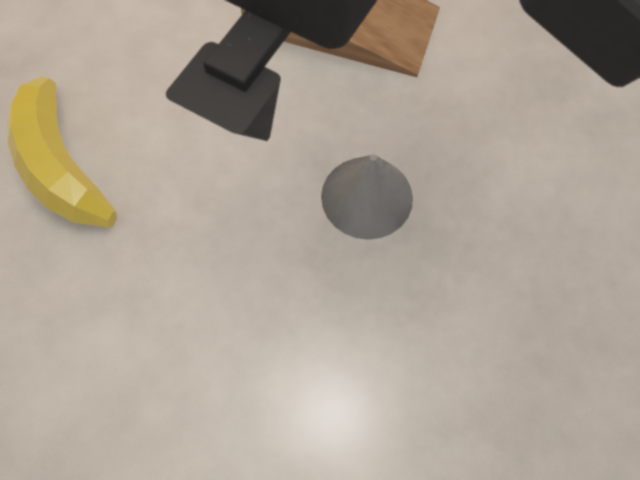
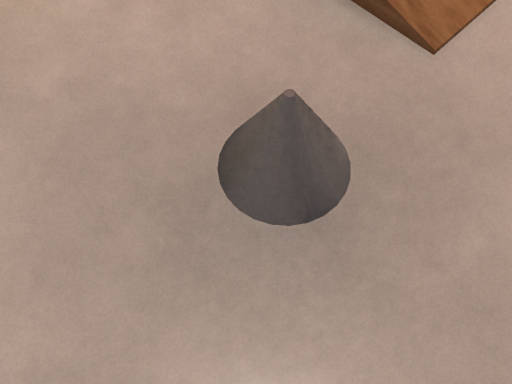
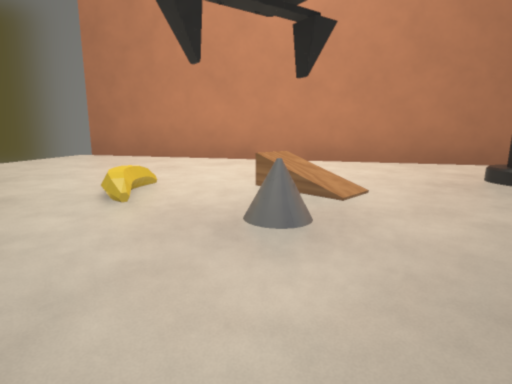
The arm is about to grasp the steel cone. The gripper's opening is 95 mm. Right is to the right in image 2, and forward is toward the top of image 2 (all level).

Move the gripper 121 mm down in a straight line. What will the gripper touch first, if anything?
The table
